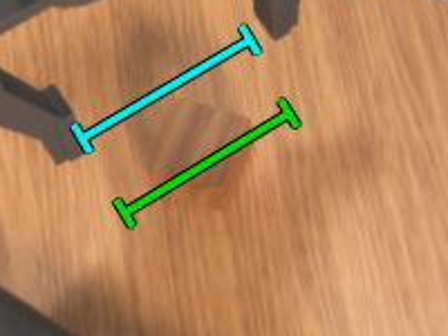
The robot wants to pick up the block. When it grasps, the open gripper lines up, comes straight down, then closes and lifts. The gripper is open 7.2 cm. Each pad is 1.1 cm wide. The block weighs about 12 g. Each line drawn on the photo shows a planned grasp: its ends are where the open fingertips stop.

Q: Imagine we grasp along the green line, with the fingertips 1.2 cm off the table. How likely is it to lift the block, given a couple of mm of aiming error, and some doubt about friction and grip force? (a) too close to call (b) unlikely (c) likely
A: c
